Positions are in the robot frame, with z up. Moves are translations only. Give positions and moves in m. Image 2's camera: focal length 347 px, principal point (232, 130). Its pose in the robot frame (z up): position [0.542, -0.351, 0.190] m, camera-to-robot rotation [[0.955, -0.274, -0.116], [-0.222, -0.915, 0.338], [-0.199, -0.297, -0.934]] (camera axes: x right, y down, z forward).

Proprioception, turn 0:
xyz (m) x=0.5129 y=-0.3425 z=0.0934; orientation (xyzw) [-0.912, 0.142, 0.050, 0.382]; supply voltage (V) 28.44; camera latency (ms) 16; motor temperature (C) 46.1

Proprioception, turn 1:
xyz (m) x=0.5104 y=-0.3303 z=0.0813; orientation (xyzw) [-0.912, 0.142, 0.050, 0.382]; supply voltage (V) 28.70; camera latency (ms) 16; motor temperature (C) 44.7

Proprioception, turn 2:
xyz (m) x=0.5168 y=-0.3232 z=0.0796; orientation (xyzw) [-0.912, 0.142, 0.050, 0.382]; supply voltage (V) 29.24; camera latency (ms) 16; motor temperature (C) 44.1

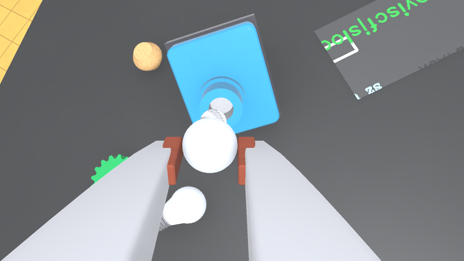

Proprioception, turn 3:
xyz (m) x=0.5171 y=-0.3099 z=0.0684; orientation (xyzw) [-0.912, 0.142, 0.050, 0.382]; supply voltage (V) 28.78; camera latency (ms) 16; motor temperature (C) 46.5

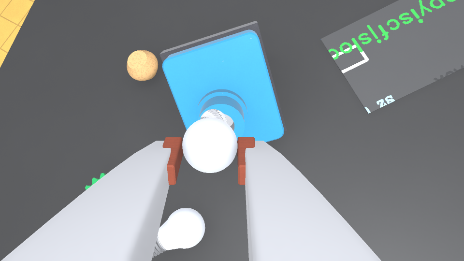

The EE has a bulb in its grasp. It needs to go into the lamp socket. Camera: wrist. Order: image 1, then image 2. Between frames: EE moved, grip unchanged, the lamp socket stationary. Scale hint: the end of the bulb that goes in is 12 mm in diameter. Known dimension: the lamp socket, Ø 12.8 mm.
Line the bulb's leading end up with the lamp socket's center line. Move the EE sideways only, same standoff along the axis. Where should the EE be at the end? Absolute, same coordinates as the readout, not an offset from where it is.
x=0.5180 y=-0.3149 z=0.0640

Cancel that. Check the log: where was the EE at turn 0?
x=0.5129 y=-0.3425 z=0.0934

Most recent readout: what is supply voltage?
28.78 V

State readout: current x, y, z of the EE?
x=0.5171 y=-0.3099 z=0.0684
